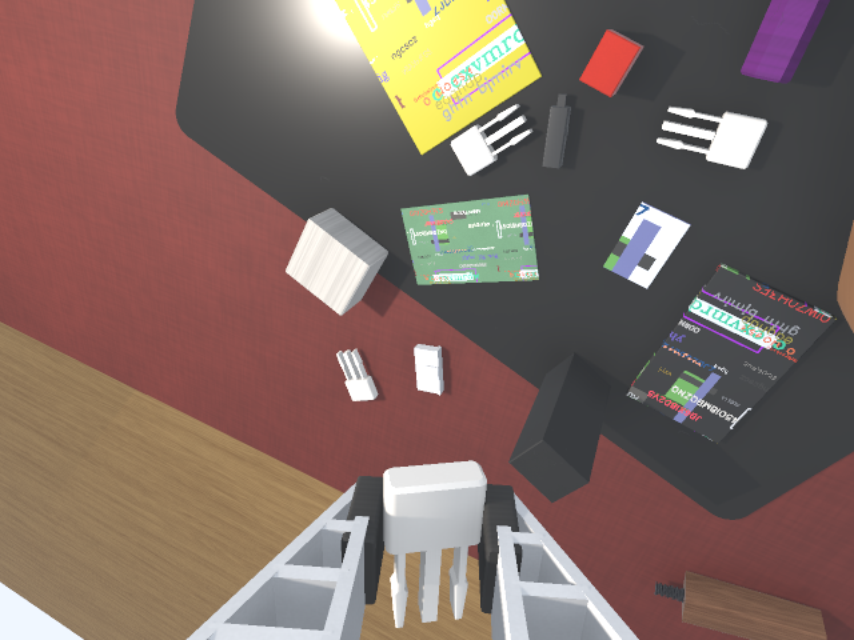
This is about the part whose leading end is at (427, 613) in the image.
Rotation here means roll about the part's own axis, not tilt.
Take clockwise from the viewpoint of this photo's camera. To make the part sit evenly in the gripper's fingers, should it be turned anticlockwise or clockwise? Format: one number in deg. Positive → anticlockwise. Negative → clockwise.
-14
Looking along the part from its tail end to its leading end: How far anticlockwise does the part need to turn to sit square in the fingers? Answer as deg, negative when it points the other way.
-14
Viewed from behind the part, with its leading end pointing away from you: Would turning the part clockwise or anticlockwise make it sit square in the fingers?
clockwise
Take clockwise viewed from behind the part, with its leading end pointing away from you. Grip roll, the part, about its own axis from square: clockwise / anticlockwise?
anticlockwise
